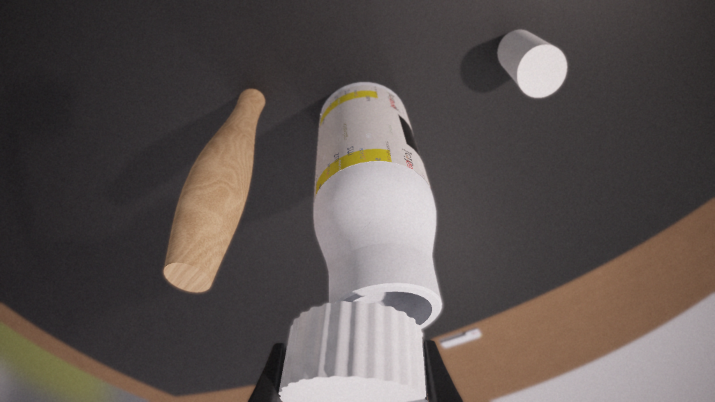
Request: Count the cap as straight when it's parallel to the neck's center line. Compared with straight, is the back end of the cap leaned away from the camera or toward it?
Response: Toward the camera

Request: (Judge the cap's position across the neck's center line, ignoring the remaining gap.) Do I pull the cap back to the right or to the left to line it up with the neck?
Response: right

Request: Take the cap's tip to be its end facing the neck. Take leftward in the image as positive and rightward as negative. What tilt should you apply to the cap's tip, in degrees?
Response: 5°

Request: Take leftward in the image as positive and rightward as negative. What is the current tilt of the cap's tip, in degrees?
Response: -5°
